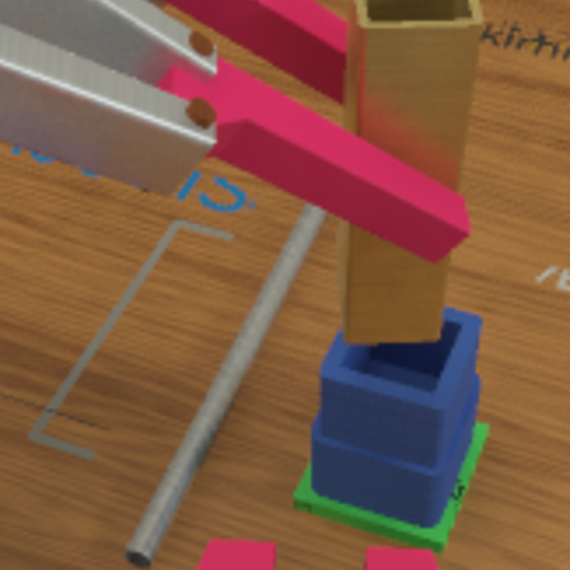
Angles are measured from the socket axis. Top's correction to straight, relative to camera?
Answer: 2° toward the camera.

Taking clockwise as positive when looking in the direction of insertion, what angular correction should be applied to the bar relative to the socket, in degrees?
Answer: 25°

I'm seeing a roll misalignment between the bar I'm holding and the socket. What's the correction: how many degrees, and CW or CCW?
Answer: 25° CW

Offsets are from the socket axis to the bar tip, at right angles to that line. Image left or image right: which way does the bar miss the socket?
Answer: Image left

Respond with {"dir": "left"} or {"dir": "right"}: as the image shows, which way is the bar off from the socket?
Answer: {"dir": "left"}

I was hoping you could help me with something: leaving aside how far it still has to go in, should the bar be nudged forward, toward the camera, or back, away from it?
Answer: back
